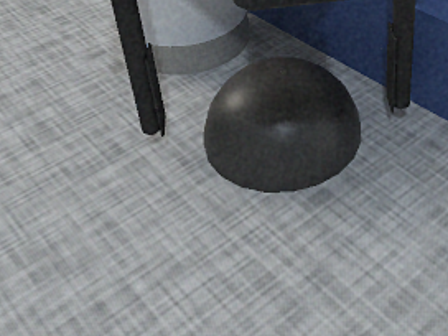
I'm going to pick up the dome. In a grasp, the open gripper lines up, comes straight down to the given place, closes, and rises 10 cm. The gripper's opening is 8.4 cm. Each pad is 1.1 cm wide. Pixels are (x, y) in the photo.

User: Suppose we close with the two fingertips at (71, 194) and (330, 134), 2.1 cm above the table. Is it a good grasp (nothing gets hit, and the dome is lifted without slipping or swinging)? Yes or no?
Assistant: No
